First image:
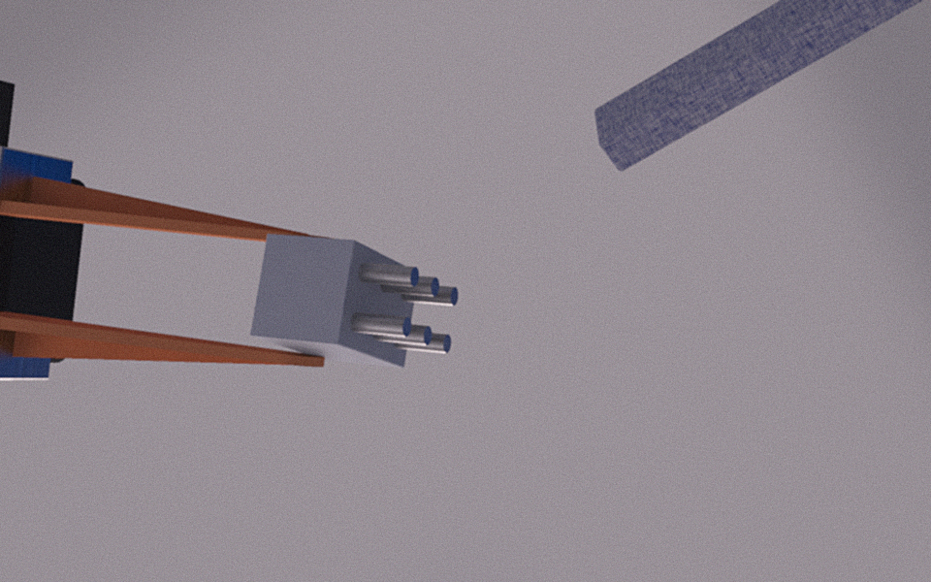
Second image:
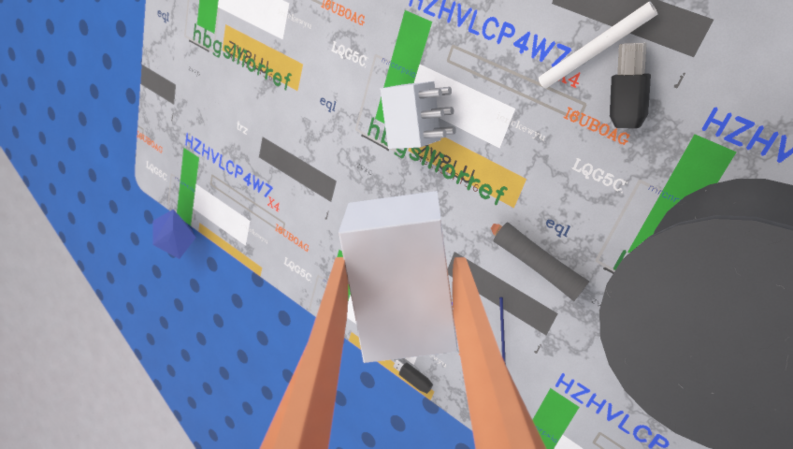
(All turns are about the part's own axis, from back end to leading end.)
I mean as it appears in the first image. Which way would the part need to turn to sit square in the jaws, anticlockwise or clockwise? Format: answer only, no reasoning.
anticlockwise

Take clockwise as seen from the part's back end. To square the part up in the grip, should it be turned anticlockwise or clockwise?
clockwise

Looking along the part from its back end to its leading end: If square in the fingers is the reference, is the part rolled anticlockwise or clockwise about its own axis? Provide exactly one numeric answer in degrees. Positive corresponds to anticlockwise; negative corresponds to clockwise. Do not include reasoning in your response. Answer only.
8

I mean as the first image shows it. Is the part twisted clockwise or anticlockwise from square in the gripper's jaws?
clockwise
